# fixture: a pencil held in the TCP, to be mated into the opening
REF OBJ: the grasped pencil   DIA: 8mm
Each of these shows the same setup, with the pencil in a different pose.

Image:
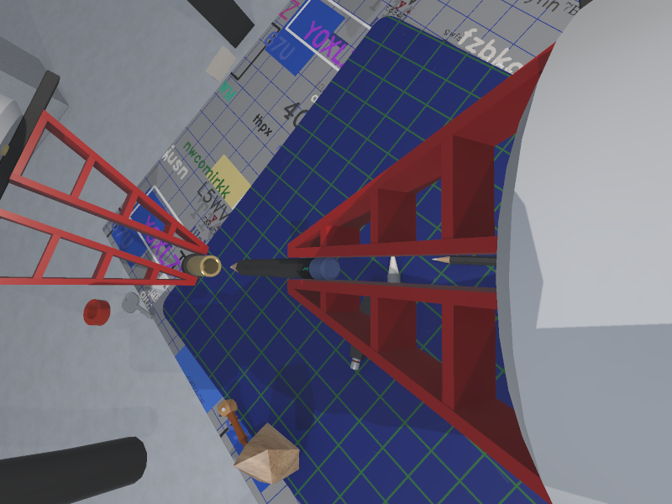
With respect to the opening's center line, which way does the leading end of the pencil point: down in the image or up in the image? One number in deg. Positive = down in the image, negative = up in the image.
0

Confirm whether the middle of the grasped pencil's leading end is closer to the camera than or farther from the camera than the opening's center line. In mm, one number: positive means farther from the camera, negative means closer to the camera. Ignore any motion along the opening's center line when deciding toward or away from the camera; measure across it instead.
+4

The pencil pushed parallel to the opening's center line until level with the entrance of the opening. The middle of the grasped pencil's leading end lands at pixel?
[218, 266]

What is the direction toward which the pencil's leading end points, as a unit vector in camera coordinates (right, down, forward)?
[-0.56, 0.02, 0.82]

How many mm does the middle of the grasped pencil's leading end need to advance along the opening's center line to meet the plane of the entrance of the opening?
20 mm

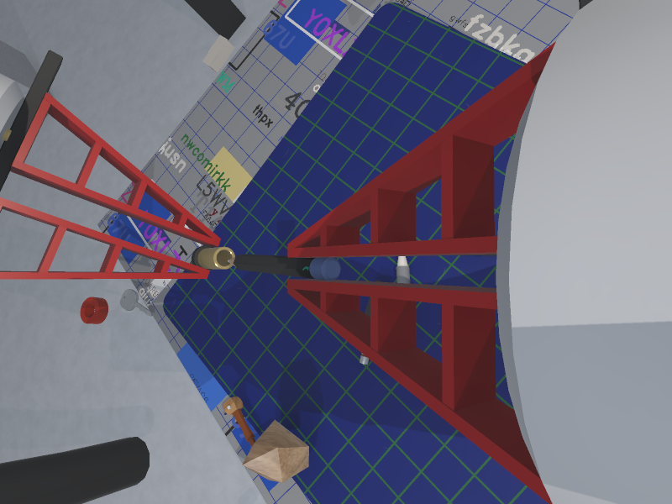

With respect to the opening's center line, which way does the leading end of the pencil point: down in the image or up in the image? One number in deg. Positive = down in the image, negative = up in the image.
-2

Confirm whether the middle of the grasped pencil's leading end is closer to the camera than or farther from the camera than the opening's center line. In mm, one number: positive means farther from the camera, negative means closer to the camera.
0

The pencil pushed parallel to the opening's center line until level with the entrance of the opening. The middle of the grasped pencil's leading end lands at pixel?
[224, 260]

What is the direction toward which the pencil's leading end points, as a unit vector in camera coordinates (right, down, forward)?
[-0.58, -0.01, 0.81]

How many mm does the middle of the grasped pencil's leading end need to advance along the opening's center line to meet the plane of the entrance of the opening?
5 mm

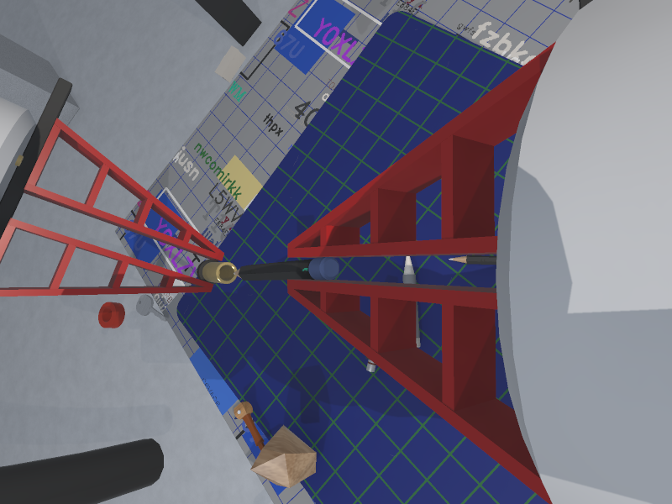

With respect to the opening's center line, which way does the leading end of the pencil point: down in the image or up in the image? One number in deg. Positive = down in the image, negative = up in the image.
+2

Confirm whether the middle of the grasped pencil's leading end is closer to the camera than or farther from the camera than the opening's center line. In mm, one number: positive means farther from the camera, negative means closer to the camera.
0

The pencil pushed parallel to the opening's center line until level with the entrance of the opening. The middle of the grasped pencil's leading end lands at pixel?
[226, 273]

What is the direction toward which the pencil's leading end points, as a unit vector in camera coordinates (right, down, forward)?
[-0.55, 0.06, 0.84]

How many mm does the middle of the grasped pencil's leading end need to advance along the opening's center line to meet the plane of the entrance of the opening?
11 mm

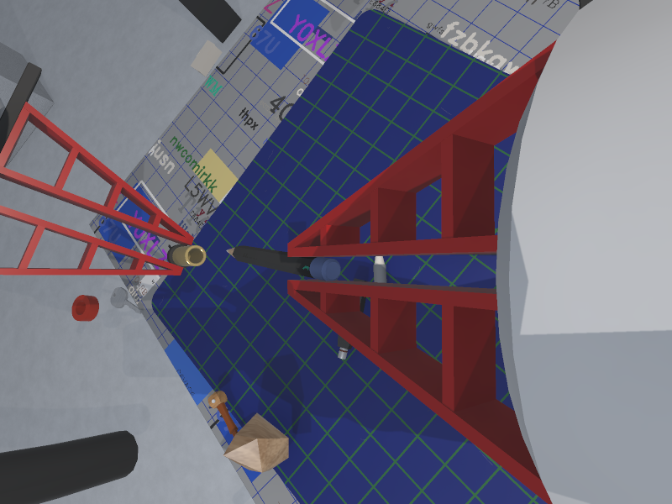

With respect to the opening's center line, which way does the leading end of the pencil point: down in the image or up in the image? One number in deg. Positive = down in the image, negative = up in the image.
-6

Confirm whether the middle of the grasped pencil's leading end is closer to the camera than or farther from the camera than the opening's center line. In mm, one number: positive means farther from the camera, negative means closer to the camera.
+7

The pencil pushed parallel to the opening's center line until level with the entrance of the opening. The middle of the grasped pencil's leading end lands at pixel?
[208, 251]

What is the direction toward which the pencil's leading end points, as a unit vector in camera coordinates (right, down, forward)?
[-0.59, -0.07, 0.81]

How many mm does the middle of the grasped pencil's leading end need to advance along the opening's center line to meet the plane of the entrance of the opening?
29 mm

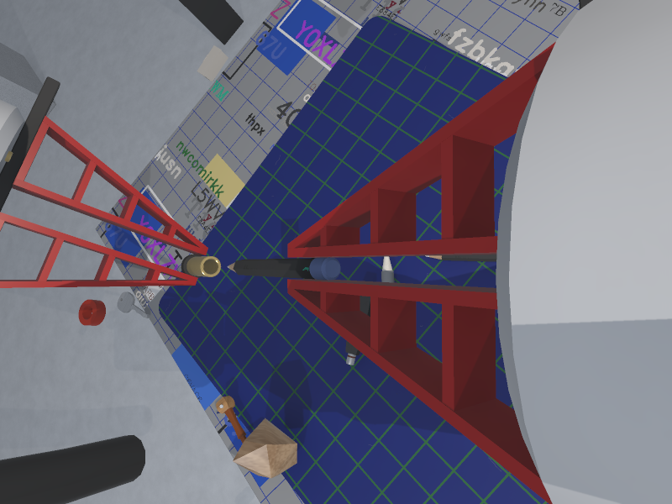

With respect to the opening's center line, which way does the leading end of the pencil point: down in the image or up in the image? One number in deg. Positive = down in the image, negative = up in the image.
0

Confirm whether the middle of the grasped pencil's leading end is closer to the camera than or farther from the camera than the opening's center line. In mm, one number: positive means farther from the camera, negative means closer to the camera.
0

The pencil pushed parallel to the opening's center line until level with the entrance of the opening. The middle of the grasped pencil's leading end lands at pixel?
[211, 266]

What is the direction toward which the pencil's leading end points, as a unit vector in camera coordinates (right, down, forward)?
[-0.58, 0.02, 0.81]

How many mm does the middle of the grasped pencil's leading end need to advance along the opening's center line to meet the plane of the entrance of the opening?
26 mm

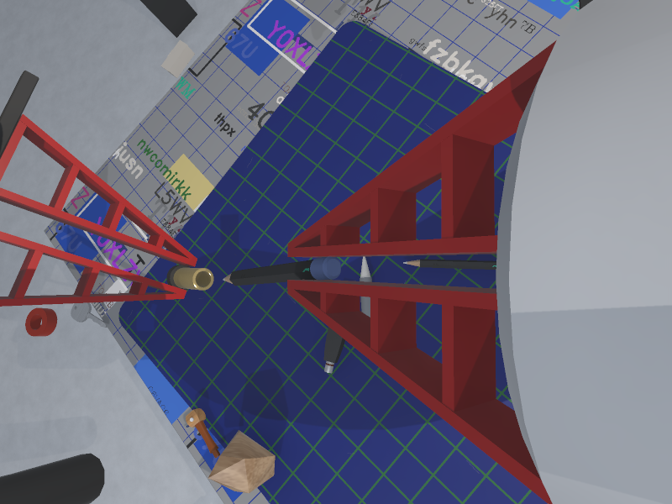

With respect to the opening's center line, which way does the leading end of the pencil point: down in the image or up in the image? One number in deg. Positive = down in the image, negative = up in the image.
+4

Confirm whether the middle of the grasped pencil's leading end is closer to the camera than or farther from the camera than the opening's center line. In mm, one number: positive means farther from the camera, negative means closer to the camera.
+3

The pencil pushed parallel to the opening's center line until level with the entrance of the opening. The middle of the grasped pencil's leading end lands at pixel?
[209, 278]

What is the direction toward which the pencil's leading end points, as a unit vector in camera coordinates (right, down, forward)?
[-0.60, 0.09, 0.79]

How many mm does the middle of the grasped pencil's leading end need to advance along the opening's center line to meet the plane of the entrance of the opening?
16 mm

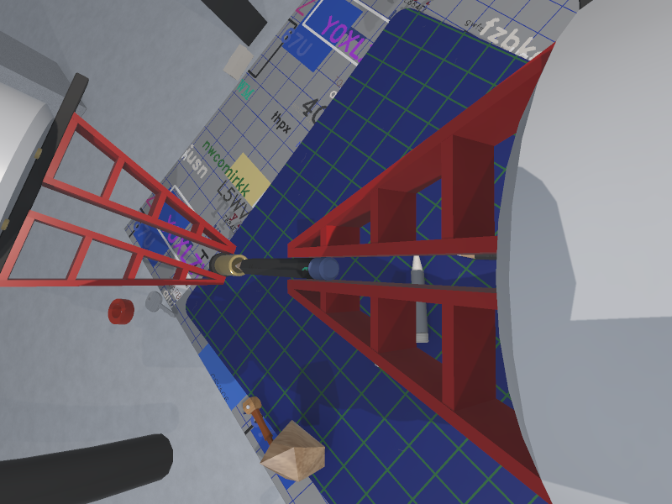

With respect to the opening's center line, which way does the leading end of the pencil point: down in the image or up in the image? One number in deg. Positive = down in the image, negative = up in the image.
0

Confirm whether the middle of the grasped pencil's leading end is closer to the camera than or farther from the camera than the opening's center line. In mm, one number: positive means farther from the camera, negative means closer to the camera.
-6

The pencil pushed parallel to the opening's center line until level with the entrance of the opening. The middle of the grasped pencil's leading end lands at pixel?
[229, 265]

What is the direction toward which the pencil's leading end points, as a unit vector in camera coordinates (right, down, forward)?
[-0.54, 0.02, 0.84]

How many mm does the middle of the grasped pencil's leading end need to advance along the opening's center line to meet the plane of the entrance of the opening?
11 mm

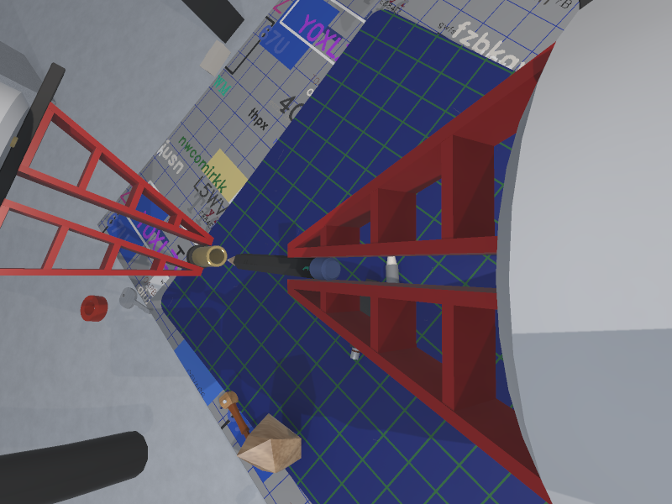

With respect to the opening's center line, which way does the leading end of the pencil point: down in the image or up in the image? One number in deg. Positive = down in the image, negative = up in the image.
-2

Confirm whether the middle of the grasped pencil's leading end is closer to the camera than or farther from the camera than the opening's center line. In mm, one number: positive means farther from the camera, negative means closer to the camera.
-2

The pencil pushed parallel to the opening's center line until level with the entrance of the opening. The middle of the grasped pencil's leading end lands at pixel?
[213, 260]

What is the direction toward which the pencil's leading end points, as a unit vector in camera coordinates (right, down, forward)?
[-0.58, -0.02, 0.81]

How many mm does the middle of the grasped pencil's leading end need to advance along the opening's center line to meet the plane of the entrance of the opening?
21 mm
